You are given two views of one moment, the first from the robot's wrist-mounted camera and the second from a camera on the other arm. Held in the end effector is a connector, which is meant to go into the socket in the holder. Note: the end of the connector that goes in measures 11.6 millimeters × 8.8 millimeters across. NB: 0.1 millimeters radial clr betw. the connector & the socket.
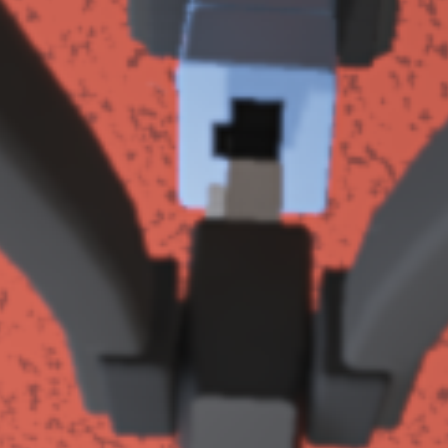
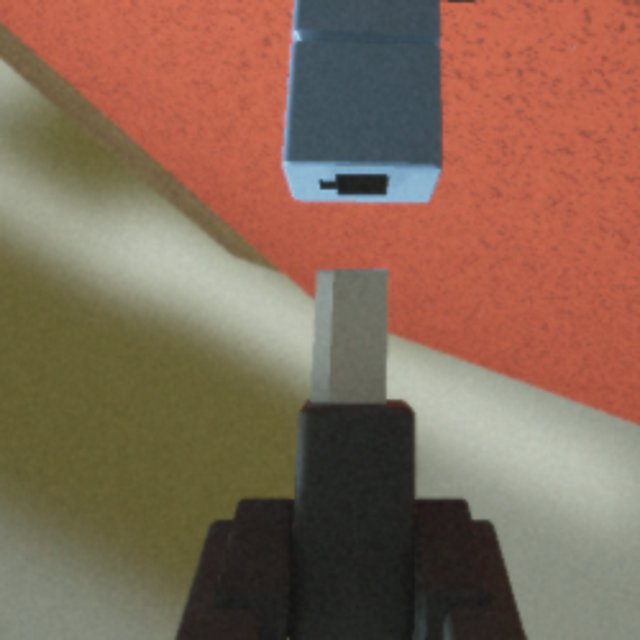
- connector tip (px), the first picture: [253, 202]
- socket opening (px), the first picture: [255, 142]
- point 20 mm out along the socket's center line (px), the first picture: [251, 228]
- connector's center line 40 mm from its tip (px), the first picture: [241, 434]
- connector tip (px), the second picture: [360, 272]
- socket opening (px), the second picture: [362, 185]
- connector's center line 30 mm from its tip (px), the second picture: [352, 550]
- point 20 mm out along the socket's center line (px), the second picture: [357, 350]
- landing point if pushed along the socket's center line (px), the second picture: [362, 189]
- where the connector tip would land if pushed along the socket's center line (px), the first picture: [255, 158]
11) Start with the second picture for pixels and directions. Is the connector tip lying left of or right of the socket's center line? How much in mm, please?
right, 0.1 mm
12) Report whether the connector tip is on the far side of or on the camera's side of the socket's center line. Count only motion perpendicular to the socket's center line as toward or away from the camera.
far side
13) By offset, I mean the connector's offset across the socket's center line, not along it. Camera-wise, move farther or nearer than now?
Nearer
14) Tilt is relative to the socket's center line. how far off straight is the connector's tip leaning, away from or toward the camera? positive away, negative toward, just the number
-2°
